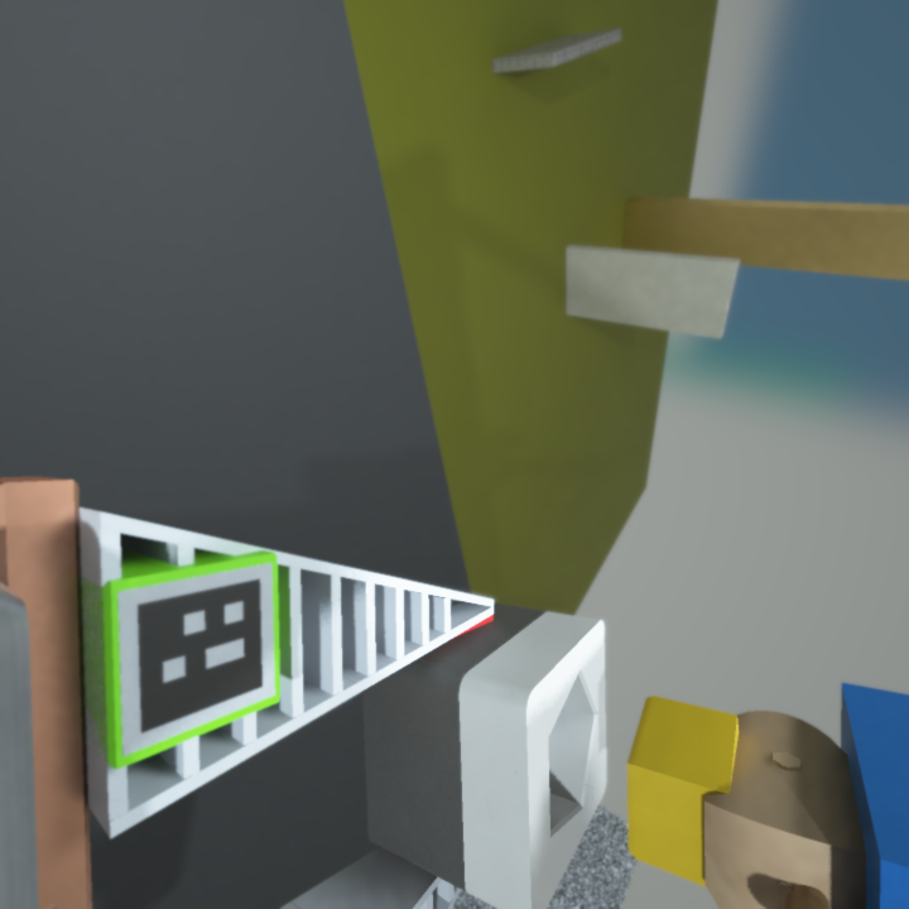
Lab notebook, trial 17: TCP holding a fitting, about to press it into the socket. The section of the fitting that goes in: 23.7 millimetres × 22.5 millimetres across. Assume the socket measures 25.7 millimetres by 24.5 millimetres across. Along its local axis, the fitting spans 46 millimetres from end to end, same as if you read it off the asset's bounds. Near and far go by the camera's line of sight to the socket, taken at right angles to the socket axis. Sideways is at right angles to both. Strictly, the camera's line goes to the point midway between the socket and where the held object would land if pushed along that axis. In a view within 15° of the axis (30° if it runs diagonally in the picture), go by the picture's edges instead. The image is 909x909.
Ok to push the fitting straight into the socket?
Yes. It's lined up and straight, so push it straight in.

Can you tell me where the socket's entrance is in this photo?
x=574, y=750

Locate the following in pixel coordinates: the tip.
x=642, y=772

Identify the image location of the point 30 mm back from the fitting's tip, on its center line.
x=869, y=843

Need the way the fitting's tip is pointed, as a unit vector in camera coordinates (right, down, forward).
[-0.84, 0.00, 0.54]

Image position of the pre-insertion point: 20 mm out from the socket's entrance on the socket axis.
x=694, y=788

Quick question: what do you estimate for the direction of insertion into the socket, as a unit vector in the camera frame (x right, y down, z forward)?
[-0.84, 0.00, 0.54]

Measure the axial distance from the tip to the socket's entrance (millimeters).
12 mm

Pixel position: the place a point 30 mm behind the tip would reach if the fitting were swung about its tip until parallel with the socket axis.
x=869, y=843

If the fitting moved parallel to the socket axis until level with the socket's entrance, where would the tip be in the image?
x=574, y=750
